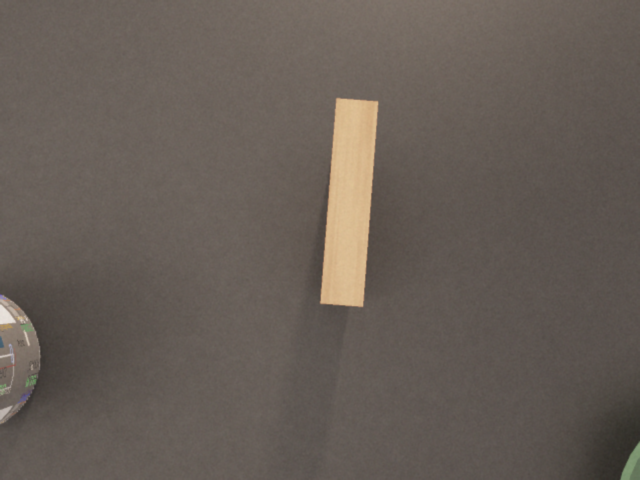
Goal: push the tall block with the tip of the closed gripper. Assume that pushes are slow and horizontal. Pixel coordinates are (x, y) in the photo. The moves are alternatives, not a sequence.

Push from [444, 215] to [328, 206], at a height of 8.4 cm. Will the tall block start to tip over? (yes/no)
yes

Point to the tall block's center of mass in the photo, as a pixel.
[344, 217]

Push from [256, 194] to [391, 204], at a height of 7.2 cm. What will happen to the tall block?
It starts to tip over.
